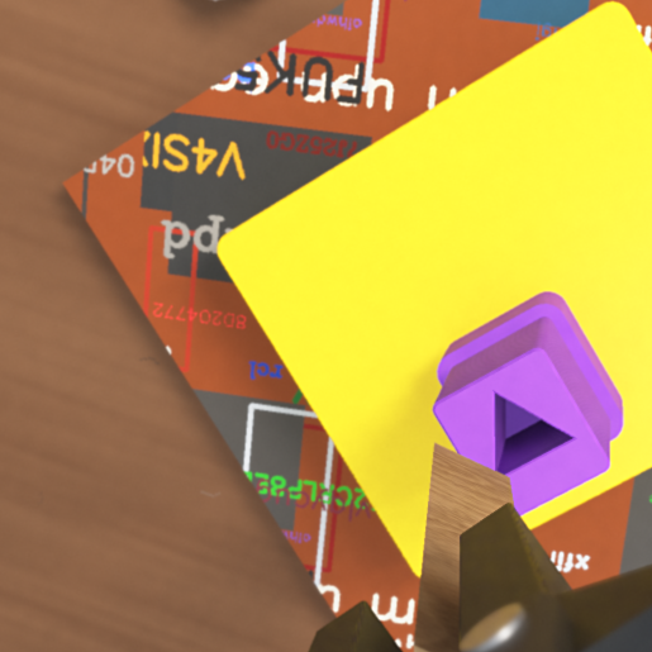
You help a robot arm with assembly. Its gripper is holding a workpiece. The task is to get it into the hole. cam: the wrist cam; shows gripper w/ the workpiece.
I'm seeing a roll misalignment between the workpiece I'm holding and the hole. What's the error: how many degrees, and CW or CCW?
4° CCW

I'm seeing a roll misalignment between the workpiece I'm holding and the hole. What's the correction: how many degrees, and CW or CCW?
4° CW

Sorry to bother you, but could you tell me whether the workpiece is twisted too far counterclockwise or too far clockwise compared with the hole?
Counterclockwise

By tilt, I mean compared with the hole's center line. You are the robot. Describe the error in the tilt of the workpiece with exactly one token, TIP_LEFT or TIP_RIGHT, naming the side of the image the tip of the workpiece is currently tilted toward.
TIP_LEFT

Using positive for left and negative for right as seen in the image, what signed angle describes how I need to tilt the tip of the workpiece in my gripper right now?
-4°

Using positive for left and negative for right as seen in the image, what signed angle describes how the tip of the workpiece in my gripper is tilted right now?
4°

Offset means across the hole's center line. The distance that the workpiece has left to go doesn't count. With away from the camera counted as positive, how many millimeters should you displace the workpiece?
-6 mm

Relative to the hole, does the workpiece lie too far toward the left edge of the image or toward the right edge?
It lies too far toward the left edge.

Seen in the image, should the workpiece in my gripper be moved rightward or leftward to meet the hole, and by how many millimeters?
Rightward, 6 mm

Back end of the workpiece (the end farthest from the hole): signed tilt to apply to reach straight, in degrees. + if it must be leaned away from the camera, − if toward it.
7°
